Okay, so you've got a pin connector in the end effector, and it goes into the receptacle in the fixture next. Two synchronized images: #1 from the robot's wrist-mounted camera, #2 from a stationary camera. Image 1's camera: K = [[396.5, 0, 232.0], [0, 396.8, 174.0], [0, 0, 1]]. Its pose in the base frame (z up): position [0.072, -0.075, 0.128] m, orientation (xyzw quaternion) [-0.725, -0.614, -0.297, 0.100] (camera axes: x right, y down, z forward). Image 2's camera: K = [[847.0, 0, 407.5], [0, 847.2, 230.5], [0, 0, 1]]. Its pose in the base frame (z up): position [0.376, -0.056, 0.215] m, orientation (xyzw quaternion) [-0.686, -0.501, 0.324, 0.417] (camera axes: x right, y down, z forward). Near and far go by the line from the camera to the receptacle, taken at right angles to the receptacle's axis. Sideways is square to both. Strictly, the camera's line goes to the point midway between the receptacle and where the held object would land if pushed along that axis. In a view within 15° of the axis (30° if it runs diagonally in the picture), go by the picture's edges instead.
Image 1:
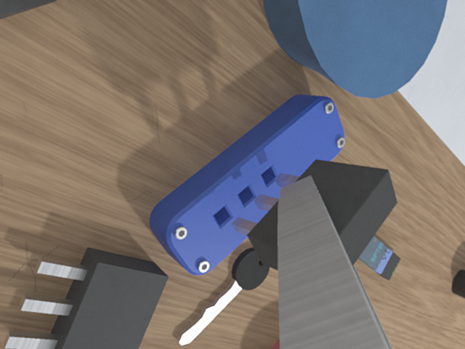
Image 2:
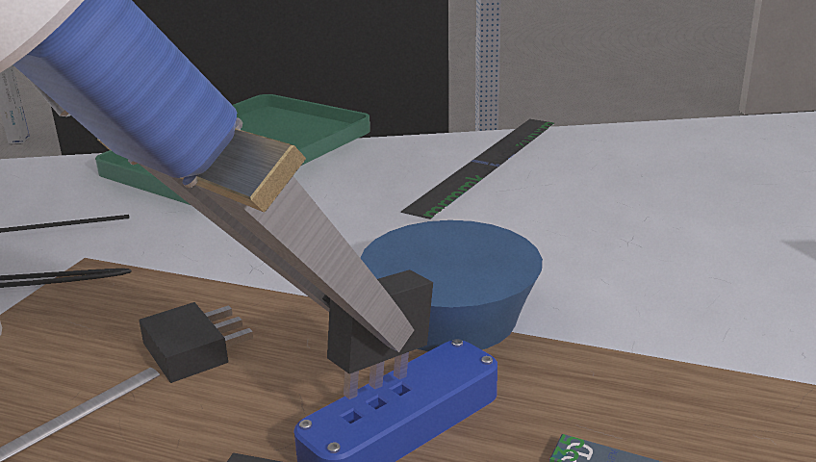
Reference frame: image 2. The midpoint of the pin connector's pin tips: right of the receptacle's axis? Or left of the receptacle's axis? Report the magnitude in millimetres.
0 mm
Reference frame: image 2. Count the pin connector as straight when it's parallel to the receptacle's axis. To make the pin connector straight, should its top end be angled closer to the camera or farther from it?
It should be angled closer to the camera.
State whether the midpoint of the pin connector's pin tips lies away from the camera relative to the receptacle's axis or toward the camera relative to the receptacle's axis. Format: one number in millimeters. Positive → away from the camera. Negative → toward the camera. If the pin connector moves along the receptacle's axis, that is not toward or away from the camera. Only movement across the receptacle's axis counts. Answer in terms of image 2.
0
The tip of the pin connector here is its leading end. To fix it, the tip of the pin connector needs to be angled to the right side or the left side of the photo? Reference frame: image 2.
It needs to be angled to the right side.
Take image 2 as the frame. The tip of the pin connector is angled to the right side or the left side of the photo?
It is angled to the left side.
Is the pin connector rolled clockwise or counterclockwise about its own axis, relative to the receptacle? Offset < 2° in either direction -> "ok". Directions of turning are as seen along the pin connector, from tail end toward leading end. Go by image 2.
ok
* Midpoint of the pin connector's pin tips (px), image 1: (258, 201)
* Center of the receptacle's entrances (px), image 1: (247, 195)
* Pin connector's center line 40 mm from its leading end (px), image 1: (359, 228)
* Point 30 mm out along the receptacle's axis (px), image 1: (304, 221)
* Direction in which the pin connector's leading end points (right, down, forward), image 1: [-0.65, -0.14, 0.75]
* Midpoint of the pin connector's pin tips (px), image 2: (375, 385)
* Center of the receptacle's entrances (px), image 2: (377, 401)
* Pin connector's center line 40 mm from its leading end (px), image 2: (382, 288)
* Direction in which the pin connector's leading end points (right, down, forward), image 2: [-0.08, 0.93, 0.36]
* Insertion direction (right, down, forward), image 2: [0.03, 0.90, 0.44]
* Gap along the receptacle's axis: 7 mm
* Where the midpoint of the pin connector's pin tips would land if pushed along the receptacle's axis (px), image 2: (376, 401)
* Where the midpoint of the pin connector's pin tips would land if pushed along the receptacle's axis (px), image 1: (246, 195)
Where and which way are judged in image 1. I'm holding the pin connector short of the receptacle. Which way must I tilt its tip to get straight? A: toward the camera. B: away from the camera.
B
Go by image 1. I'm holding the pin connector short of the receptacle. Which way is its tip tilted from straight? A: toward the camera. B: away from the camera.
A
